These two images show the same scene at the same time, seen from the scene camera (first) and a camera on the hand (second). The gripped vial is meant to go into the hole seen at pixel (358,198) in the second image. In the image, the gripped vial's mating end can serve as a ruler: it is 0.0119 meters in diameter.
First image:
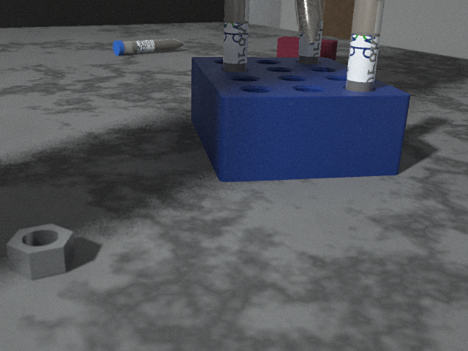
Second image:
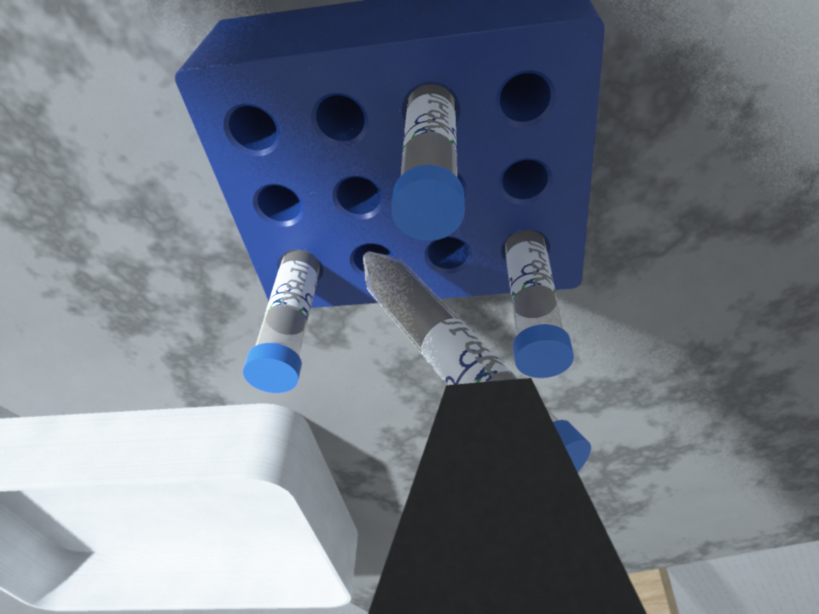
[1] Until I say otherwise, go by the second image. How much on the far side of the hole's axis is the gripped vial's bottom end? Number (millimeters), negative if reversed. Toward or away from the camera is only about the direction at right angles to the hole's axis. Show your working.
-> The second image: tip at (368, 256), hole at (358, 198)
The first image: tip at (312, 44), hole at (292, 78)
Let g be the gap along the axis, d the offset away from the second image's camera, and s the offset to the right in the second image
s ≈ 5.4 mm
In the second image it looks 14.8 mm out along the axis: 0.56 g + 0.83 d - 0.02 s = 14.8
In the first image it looks 16.1 mm out along the axis: 0.98 g + 0.18 s = 16.1
Solving: g = 15.4 mm, d = 7.5 mm
Final answer: +7.5

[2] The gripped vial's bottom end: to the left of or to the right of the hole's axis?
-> Right

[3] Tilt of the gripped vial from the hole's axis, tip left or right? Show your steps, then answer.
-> Tip at (368, 256)
50 mm back along its center line: (472, 371)
If it were straight, that would be at (346, 407)
The difference has a component of 118.3 px right
At about 4.69 px/mm, that's 118.3 / 4.69 = 25.2 mm
Its back end leans asin(25.2 / 50) = 30° that way, so its tip points left
Final answer: Left

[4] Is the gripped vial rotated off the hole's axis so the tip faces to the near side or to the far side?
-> Far side
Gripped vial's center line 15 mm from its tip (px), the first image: (308, 14)
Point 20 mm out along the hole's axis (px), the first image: (296, 34)
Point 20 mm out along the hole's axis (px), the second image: (349, 241)
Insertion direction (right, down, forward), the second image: [0.03, -0.69, 0.72]
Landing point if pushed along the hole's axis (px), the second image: (373, 223)
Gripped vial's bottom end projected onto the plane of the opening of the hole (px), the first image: (309, 77)

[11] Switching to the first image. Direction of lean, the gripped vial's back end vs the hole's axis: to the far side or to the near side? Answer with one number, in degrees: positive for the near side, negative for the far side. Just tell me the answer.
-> -31

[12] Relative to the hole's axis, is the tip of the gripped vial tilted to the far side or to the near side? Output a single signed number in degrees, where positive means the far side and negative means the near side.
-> -31

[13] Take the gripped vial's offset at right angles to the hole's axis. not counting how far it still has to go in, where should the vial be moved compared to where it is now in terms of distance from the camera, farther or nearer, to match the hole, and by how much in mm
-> nearer, 5.4 mm

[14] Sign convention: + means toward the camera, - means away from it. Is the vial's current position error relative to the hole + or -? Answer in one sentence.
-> The error is -.

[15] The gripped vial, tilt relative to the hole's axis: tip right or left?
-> Right

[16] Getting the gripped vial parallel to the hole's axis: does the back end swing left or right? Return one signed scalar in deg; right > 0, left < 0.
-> +10
